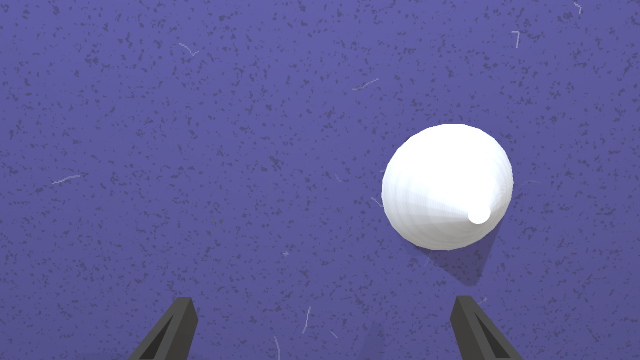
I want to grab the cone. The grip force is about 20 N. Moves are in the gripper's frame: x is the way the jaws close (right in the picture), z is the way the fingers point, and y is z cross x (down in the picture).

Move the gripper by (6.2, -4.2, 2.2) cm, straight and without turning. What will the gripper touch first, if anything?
Nothing
